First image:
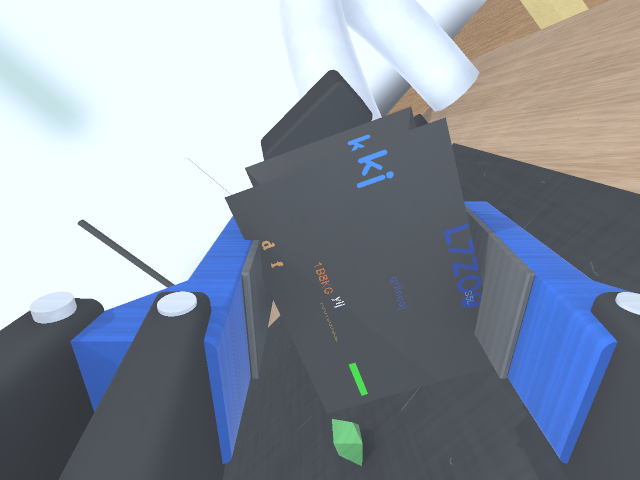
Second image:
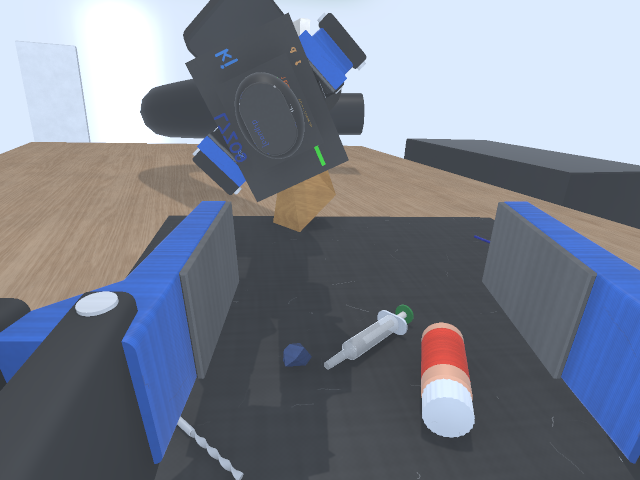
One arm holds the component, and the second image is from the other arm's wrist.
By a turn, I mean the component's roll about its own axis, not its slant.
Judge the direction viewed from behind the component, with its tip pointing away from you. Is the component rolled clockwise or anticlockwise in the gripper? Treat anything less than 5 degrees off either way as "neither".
Anticlockwise

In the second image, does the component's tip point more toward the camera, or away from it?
Toward

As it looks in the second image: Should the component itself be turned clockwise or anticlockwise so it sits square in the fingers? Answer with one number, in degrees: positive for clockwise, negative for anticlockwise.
-19.9

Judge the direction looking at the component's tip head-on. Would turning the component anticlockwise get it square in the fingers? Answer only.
Yes

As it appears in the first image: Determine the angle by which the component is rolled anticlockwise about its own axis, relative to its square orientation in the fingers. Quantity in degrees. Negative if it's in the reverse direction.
19.9
